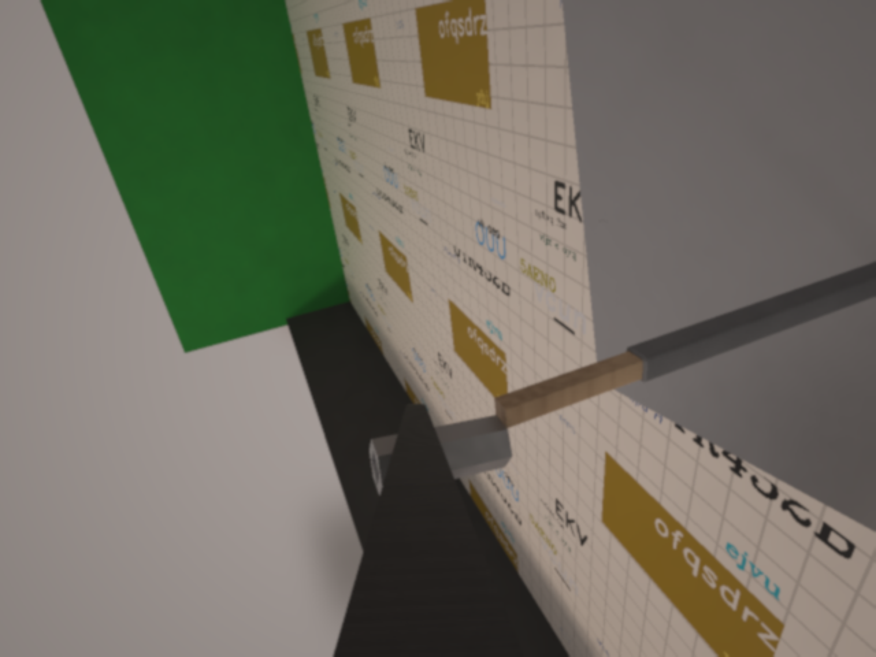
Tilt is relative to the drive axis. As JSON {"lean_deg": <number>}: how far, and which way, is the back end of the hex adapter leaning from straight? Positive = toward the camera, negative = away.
{"lean_deg": 3}
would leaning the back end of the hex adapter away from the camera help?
yes
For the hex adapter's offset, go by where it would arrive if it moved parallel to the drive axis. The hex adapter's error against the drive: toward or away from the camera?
Away
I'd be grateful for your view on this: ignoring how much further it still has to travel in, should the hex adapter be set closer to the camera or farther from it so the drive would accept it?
closer
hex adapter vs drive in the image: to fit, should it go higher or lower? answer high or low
high
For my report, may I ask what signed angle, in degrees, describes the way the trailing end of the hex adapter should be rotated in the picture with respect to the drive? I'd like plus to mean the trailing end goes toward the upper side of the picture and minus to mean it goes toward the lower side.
-8°
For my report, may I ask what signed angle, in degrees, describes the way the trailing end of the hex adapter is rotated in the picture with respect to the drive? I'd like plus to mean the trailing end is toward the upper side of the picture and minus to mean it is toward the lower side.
+8°
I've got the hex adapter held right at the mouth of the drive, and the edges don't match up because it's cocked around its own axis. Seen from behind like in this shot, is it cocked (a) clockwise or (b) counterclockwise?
a
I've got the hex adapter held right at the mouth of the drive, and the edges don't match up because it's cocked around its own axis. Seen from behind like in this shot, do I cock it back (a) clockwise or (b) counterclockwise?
b
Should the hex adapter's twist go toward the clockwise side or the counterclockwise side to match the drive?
counterclockwise
